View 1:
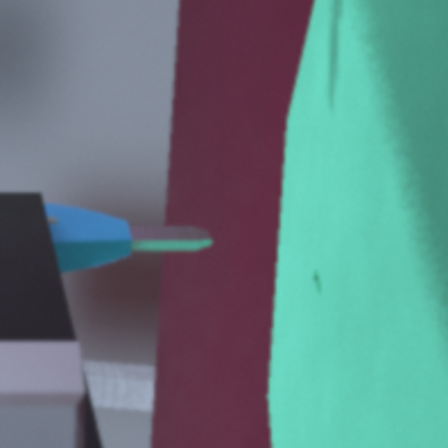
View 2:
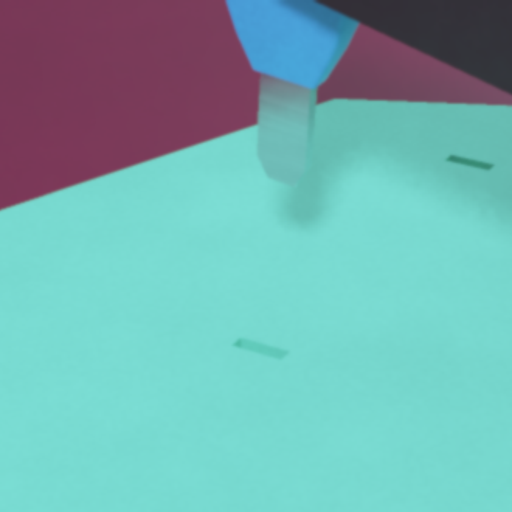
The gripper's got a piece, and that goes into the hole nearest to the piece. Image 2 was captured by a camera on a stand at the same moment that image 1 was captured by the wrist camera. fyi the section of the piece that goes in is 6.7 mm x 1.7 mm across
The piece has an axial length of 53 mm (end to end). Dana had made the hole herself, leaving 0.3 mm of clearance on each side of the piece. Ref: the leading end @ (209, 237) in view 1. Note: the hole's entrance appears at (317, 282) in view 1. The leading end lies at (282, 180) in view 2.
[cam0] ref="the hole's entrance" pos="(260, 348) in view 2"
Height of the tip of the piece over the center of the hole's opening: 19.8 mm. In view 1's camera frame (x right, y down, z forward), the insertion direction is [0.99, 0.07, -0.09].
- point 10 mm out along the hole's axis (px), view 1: (260, 278)
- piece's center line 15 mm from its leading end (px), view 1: (125, 237)
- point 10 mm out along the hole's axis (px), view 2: (258, 277)
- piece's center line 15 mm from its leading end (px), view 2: (289, 69)
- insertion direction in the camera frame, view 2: [0.01, 0.85, 0.53]
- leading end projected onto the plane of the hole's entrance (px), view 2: (287, 322)
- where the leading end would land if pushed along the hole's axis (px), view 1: (322, 245)

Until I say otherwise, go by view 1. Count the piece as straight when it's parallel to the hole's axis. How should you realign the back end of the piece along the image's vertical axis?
Tilt it up

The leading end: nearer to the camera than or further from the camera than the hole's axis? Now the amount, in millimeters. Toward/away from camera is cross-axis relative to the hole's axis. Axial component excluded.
nearer, 2.6 mm

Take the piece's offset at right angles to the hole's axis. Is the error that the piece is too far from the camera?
No

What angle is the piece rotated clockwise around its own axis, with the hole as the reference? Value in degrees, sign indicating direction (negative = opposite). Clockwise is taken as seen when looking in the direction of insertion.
0

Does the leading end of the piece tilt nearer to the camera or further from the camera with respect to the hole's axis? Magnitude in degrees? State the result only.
further, 5°

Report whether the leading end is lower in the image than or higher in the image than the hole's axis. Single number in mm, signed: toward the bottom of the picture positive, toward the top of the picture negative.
-6.5

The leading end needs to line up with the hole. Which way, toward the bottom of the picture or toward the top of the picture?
down

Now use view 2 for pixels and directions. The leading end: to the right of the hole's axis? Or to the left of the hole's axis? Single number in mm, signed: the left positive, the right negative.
-3.4
